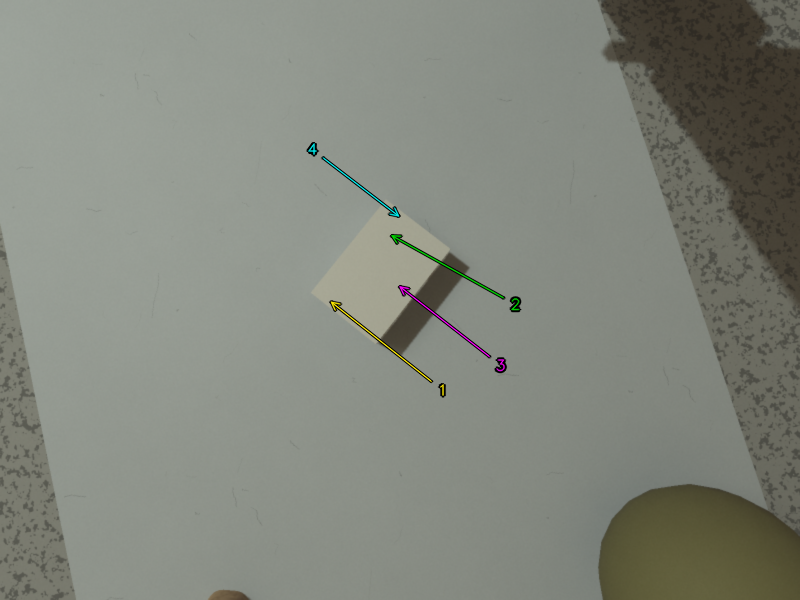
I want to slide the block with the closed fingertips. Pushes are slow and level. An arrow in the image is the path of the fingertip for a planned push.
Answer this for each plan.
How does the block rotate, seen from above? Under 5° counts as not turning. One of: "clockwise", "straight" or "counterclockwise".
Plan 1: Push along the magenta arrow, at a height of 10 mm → straight
